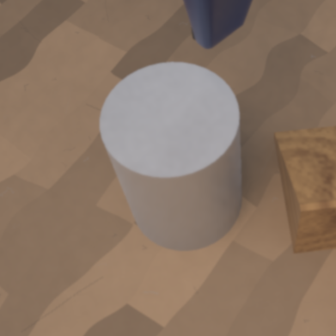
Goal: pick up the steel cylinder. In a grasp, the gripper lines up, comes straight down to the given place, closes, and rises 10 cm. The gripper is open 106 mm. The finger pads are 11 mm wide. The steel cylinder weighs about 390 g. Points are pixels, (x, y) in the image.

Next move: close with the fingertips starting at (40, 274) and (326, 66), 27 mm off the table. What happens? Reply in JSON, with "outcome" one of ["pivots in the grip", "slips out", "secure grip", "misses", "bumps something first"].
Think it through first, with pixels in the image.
Way in: clear.
The fingers overlap it by 22 mm from their tips.
Width at the pads: 36 mm
Once gripped, the pads press on it head-on.
Weight: about 390 g
Center of mass: (179, 163), 4 mm horizontally from the middle of where it's gripped
The pads can hold that.
Answer: {"outcome": "secure grip"}
